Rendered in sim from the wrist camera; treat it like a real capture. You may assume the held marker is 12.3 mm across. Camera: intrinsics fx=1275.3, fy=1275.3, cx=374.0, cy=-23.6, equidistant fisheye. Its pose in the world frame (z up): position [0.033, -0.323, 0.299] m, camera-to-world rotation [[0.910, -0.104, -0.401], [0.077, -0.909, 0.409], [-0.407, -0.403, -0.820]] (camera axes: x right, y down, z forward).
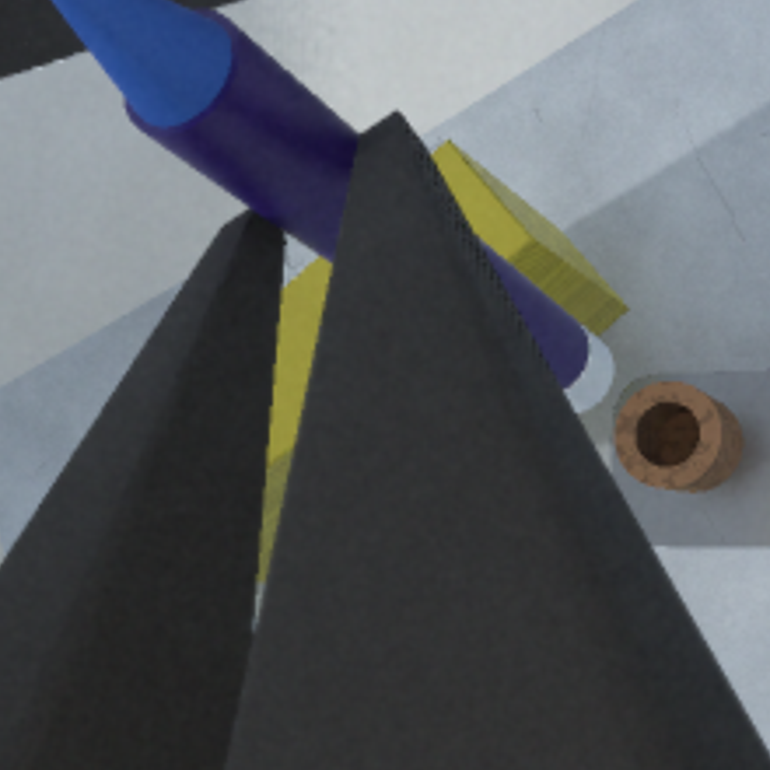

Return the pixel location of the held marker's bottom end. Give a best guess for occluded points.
(576, 374)
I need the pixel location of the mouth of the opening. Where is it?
(667, 434)
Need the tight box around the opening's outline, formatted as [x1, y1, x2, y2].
[634, 401, 700, 467]
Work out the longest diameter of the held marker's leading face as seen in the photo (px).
70
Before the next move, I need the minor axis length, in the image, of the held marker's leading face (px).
62
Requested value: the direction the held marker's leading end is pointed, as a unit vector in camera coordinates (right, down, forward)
[0.47, 0.51, 0.72]
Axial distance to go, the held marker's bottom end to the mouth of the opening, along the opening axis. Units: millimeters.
Hard to tell from nearly end-on: probably 60 to 88 mm. A look from the side would help.
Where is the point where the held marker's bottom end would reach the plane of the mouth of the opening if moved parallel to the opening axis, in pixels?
(678, 420)
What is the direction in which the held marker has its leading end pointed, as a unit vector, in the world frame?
[0.08, -0.13, -0.99]
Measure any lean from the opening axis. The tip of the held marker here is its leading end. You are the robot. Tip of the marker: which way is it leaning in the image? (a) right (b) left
a
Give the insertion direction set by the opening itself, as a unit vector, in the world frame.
[0.00, 0.00, -1.00]
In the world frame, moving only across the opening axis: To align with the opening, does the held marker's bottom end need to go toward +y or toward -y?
-y
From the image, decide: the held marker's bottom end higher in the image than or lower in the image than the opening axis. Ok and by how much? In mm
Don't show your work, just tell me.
3 mm higher
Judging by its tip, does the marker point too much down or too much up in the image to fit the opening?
down
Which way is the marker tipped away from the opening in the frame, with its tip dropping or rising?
dropping
